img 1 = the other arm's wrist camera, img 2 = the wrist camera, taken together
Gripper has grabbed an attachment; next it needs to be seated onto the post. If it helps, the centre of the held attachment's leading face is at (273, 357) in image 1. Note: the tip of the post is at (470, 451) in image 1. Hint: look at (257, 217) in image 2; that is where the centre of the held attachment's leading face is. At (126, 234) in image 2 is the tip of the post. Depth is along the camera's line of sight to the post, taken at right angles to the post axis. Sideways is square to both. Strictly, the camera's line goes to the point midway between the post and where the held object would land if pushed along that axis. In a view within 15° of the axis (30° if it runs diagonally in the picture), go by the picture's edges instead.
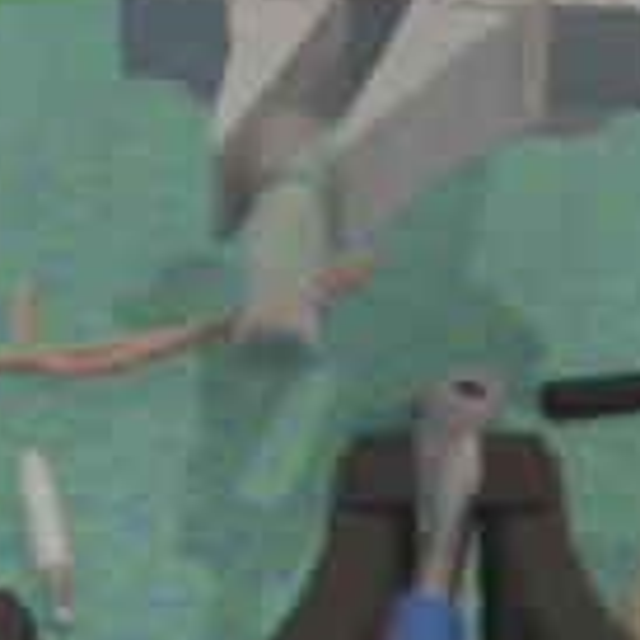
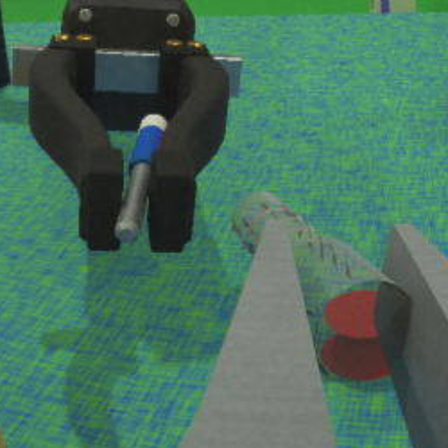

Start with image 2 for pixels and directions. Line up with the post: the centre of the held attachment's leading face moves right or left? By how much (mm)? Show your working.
Leading end at (257, 217), post at (126, 234)
Gap along the axis ≈ 3.9 mm
Pushed straight on, it lands at (256, 208)
Its miss has a component of 127.9 px right
Scale that way ≈ 4.77 px/mm
Offset = 127.9 / 4.77 = 26.8 mm
Answer: left, 26.8 mm
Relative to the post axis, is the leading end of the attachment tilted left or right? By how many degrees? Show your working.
Leading end at (257, 217)
50 mm back along its center line: (353, 321)
If it were straight, that would be at (274, 380)
The difference has a component of 69.7 px right
At about 7.14 px/mm, that's 69.7 / 7.14 = 9.8 mm
Its tail end leans asin(9.8 / 50) = 11° that way, so its leading end points left
Answer: left, 11 degrees
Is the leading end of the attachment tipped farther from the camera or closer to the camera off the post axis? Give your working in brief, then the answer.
Leading end at (257, 217)
50 mm back along its center line: (353, 321)
If it were straight, that would be at (274, 380)
The difference has a component of 54.2 px closer to the camera
At about 5.65 px/mm, that's 54.2 / 5.65 = 9.6 mm
Its tail end leans asin(9.6 / 50) = 11° that way, so its leading end points farther from the camera
Answer: farther
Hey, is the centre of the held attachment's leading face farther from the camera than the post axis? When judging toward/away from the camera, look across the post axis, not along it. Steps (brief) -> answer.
Image 2: leading end at (257, 217), post at (126, 234)
Image 1: leading end at (273, 357), post at (470, 451)
Let g be the gap along the axis, d the offset away from image 2's camera, and s the offset to the right in image 2
s ≈ 26.8 mm
In image 2 it looks -9.7 mm out along the axis: 0.5 g + 0.85 d - 0.16 s = -9.7
In image 1 it looks 4.8 mm out along the axis: 0.53 g - 0.83 d - 0.17 s = 4.8
Solving: g = 4.0 mm, d = -8.7 mm
Answer: no
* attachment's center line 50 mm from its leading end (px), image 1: (293, 163)
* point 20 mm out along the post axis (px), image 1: (488, 376)
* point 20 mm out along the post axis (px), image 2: (113, 285)
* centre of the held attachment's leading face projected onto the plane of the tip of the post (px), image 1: (265, 372)
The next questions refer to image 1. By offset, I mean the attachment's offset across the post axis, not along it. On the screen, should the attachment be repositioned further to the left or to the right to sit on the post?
It should be repositioned further to the right.
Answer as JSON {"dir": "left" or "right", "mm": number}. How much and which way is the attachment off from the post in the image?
{"dir": "left", "mm": 28.2}
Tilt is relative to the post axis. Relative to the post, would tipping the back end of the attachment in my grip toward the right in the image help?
Yes
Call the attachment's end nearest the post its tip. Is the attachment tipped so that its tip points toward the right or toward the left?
Its tip points toward the right.
